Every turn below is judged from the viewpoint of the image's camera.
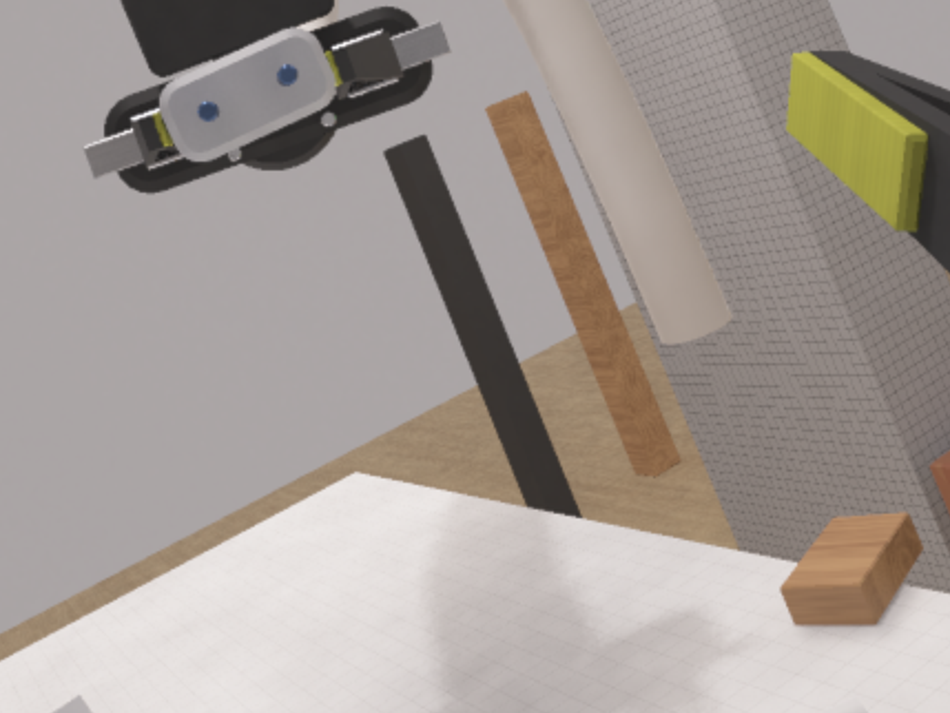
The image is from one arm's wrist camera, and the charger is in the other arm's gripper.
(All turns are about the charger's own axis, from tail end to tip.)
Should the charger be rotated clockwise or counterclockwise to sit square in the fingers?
clockwise

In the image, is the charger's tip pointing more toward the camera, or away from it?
toward

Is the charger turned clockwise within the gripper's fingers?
no
